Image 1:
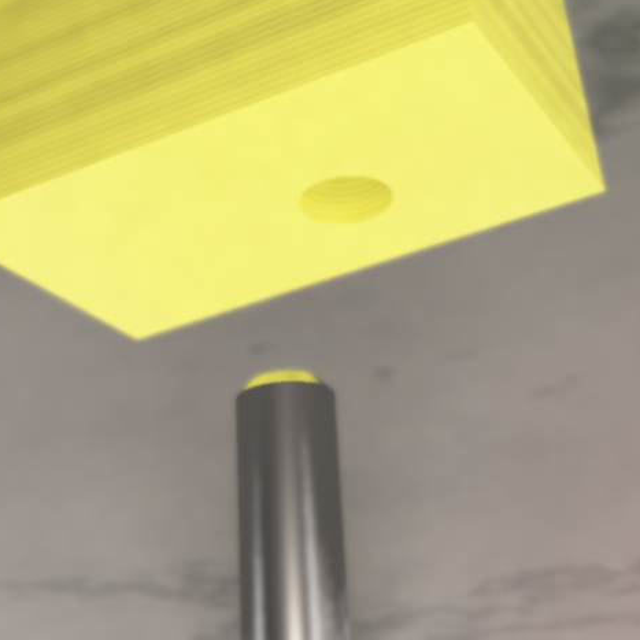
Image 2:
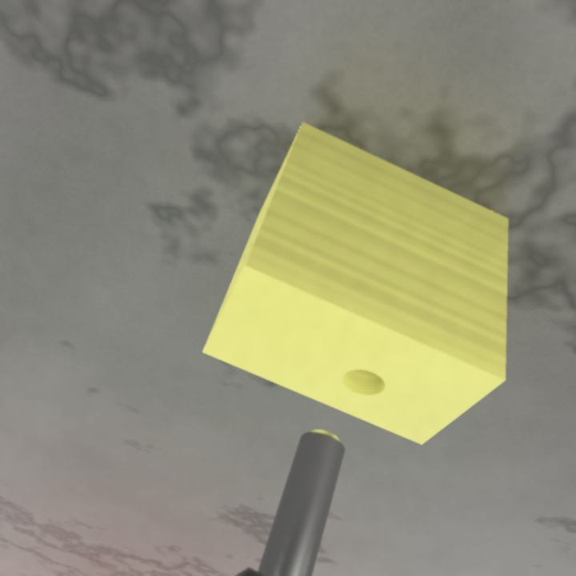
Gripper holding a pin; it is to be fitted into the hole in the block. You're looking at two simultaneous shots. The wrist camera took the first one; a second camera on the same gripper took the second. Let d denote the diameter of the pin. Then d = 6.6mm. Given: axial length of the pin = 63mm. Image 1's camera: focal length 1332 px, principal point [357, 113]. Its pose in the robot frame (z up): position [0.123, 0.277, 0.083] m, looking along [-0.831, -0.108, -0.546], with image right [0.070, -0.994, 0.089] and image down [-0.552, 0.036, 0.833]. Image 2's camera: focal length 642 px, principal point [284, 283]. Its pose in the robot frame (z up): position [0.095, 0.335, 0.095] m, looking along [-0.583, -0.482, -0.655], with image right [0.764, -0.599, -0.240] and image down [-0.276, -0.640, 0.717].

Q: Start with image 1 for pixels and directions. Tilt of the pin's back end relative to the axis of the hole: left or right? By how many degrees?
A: left, 1°

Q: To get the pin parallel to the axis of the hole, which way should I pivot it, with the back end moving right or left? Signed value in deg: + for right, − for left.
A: 1

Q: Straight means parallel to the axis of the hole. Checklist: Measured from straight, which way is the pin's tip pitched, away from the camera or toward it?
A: The tip is pitched 3° toward the camera.

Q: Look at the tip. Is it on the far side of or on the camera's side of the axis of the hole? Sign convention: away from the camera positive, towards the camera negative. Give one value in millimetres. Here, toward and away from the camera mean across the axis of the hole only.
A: 0.5
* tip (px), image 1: [284, 382]
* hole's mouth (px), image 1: [345, 200]
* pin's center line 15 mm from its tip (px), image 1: [294, 621]
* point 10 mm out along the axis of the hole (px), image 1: [358, 329]
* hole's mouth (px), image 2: [363, 382]
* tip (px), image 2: [324, 438]
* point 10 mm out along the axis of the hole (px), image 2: [352, 437]
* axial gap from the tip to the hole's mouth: 13.1 mm
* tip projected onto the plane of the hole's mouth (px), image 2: [340, 365]
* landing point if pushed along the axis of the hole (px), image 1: [274, 210]
